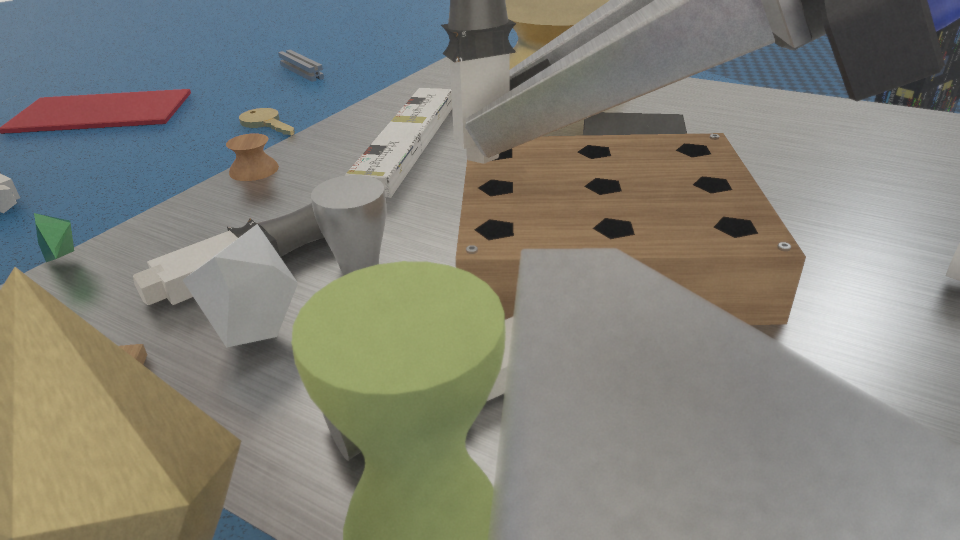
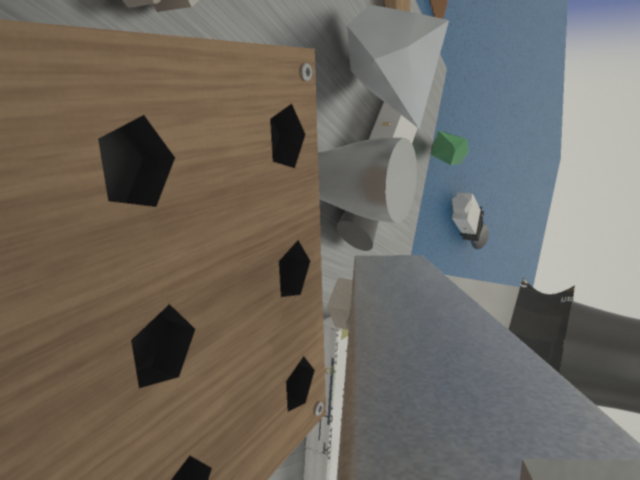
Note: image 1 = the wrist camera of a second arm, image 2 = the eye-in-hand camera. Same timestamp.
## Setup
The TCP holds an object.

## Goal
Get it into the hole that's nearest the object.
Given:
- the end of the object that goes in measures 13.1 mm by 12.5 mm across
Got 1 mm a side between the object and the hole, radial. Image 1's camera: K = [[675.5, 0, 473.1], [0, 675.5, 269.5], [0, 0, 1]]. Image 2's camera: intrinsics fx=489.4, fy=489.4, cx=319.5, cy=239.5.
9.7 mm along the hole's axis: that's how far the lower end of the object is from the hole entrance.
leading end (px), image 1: (482, 157)
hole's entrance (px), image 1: (497, 187)
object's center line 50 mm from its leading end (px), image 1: (478, 32)
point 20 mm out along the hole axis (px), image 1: (496, 141)
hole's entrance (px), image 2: (294, 270)
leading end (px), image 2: (339, 300)
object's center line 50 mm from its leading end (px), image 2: (549, 345)
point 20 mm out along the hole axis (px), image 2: (365, 284)
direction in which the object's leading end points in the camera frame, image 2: [-0.86, -0.13, 0.49]
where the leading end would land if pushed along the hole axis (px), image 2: (307, 293)
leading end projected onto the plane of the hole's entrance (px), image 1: (483, 178)

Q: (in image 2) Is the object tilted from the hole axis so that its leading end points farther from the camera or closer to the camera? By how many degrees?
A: 0 deg

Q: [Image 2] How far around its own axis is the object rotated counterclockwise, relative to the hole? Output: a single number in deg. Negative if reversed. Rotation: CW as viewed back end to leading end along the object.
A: 25

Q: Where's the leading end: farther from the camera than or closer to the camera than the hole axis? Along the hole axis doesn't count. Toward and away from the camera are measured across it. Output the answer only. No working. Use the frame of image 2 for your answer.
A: farther

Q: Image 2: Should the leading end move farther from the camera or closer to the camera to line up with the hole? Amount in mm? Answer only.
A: closer, 9 mm

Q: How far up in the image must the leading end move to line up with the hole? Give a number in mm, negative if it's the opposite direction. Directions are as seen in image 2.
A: 5

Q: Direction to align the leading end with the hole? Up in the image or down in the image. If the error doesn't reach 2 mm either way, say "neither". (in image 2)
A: up

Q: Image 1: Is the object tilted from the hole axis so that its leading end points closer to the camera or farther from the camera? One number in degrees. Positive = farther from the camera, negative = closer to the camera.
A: 0

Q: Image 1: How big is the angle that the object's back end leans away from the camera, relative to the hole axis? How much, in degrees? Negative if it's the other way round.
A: 0

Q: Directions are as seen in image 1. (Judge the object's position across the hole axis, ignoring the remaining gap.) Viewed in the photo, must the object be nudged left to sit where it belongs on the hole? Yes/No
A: No
